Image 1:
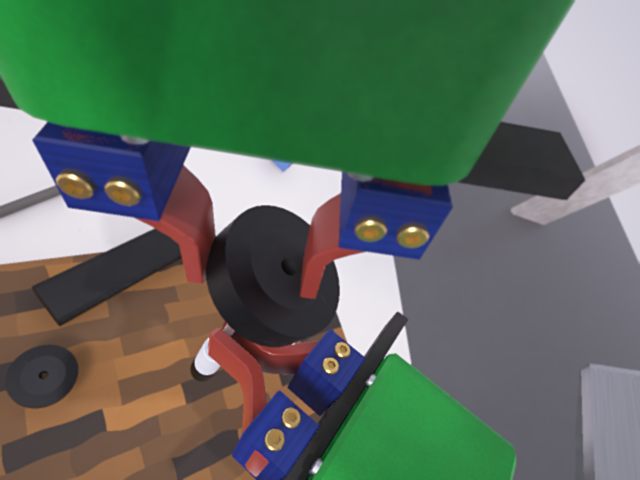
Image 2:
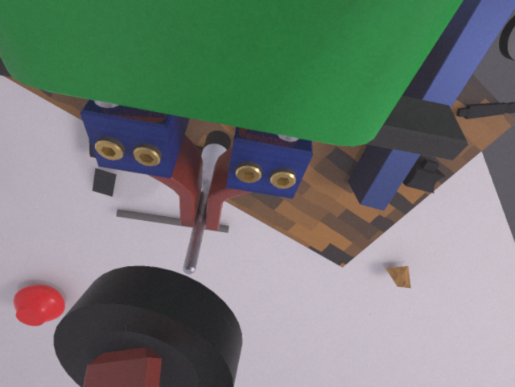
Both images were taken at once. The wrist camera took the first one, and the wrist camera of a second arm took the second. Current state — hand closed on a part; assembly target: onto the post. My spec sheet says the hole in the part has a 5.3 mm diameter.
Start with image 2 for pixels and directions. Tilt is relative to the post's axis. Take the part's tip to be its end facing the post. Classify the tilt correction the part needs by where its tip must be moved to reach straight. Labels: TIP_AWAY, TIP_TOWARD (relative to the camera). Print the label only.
TIP_TOWARD

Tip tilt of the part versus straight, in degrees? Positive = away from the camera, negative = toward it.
+13°

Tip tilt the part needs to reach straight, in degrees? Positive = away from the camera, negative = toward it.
-13°

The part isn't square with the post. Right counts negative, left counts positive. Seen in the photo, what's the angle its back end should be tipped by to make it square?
-10°

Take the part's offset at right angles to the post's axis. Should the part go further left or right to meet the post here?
right

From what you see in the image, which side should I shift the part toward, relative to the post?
The right

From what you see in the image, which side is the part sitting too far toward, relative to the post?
The left
